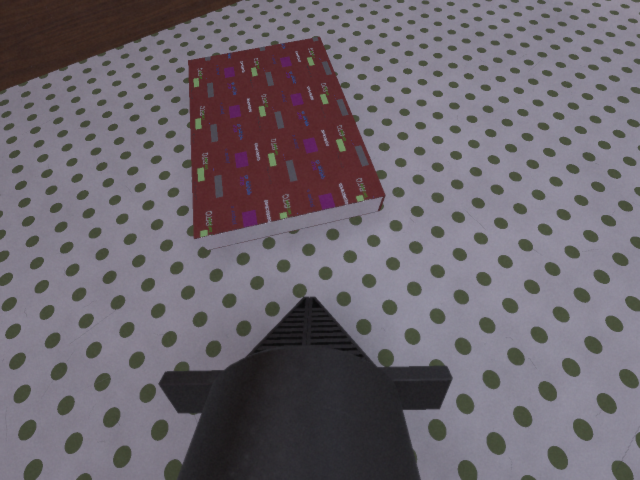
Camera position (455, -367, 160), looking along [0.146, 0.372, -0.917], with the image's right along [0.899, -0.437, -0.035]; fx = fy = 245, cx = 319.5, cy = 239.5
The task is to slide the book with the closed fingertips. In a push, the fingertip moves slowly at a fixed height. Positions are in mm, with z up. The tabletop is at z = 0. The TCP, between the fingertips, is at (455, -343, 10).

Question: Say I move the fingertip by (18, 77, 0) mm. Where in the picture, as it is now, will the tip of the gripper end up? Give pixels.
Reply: (287, 198)

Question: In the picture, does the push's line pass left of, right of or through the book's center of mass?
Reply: Through it

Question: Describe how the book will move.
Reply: It slides along with almost no turn.
